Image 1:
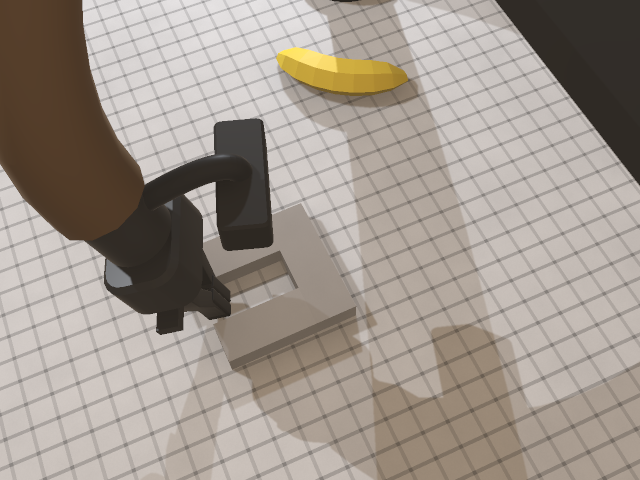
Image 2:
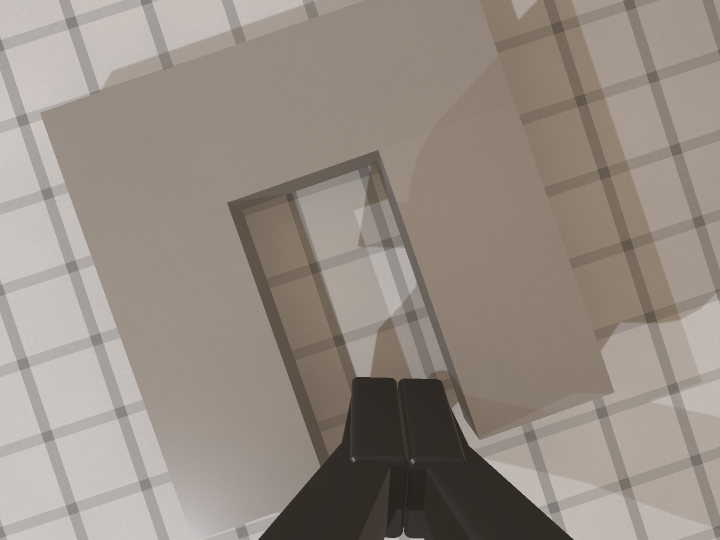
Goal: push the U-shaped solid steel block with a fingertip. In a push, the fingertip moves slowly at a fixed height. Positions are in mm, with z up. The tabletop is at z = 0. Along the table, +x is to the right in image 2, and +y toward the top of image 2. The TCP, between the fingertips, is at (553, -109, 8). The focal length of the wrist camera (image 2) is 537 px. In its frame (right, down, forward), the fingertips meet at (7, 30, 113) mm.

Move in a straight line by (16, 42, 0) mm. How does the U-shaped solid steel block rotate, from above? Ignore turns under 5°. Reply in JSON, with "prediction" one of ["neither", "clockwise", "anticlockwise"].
{"prediction": "anticlockwise"}

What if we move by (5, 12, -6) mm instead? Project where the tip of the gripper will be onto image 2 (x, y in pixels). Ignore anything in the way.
(417, 349)

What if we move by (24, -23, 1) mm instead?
(510, 521)

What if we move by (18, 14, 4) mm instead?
(485, 347)
